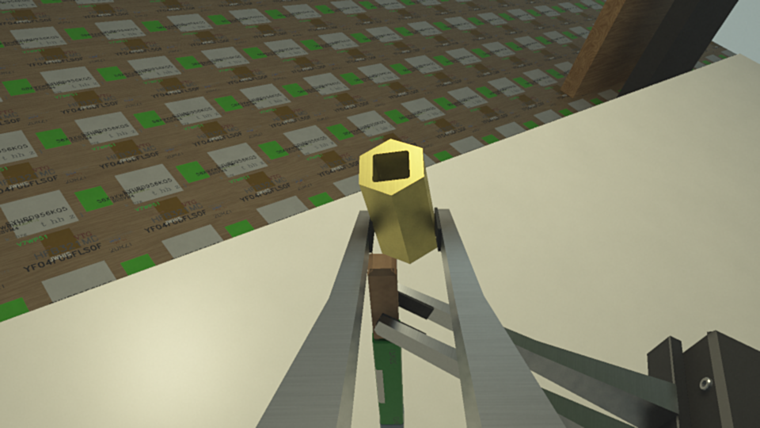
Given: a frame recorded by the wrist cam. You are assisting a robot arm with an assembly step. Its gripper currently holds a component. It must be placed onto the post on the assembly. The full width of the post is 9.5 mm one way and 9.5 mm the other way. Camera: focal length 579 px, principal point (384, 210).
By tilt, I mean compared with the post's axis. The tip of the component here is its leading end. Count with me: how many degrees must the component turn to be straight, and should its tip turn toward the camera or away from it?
8 degrees, toward the camera.

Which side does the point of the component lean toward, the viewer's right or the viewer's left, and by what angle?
The viewer's right, 8°

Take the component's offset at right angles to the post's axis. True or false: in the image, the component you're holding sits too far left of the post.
False

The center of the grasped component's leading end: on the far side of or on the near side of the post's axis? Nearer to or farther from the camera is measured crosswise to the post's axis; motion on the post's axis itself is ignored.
near side

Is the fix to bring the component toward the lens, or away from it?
Away from the lens, 1.6 mm.
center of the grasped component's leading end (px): (409, 237)
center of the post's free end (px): (382, 261)
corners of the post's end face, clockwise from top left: (370, 252), (394, 251), (394, 270), (369, 270)
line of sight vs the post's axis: 40°
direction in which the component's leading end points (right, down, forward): [0.18, 0.59, 0.79]
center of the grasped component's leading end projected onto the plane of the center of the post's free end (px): (409, 264)
